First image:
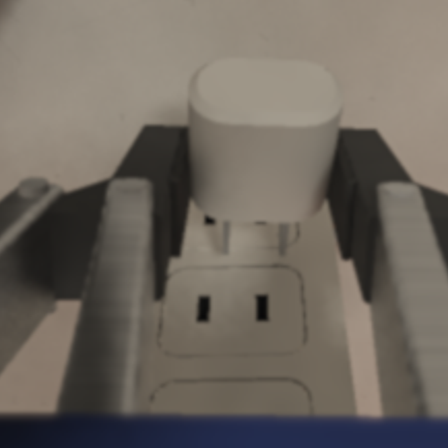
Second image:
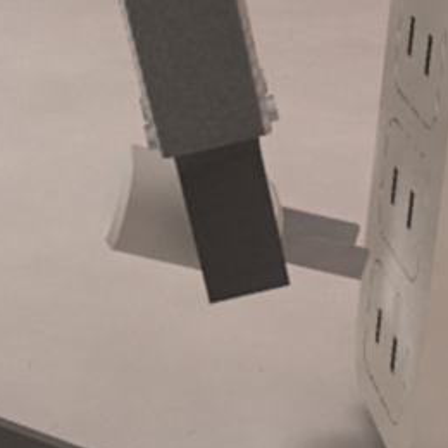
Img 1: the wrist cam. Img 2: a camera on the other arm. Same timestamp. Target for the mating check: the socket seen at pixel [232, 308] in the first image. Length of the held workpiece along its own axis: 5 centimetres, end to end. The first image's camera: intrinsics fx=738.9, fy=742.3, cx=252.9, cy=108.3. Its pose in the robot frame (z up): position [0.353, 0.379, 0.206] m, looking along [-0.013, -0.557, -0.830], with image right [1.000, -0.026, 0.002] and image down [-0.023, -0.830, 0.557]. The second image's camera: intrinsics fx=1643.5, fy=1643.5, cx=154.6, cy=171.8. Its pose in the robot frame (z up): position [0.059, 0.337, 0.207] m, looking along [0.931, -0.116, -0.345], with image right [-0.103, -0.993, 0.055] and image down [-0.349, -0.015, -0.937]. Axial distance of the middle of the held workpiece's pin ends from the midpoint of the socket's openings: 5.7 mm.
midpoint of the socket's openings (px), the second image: (402, 197)
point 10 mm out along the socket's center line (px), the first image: (230, 275)

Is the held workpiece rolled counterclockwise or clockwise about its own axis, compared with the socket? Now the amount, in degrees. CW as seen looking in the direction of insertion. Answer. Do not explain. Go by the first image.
0°
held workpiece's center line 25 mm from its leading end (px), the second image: (238, 223)
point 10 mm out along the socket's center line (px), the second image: (351, 197)
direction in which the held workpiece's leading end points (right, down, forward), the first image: [-0.05, 0.70, 0.71]

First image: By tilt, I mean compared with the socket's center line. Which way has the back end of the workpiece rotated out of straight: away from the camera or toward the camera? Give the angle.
Toward the camera, 12°
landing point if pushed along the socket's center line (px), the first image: (254, 262)
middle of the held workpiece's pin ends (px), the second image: (360, 252)

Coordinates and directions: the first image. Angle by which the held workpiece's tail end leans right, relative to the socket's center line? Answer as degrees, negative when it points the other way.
4
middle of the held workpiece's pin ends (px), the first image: (253, 244)

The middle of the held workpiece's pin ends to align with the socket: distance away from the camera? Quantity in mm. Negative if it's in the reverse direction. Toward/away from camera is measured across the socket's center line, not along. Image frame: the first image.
-13.2

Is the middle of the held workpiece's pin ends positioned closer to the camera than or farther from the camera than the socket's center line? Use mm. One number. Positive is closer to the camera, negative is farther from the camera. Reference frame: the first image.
-13.2
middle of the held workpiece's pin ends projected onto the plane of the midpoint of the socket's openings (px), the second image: (389, 252)

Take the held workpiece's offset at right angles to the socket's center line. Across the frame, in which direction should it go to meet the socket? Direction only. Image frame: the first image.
left
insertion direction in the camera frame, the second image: [0.99, 0.02, 0.12]
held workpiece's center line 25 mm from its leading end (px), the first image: (259, 174)
